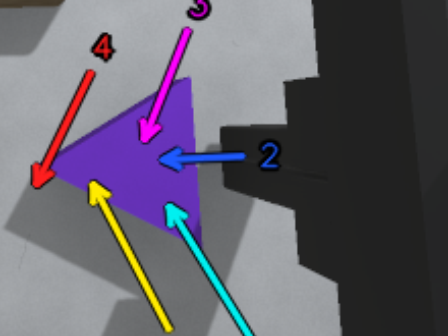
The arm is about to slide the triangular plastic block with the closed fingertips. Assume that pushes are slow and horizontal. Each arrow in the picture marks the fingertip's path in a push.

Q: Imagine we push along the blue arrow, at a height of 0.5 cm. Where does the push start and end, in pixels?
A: From (242, 156) to (163, 159)

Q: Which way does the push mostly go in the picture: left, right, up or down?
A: left

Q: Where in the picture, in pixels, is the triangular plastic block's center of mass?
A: (138, 161)

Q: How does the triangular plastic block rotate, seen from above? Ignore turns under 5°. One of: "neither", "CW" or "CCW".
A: neither
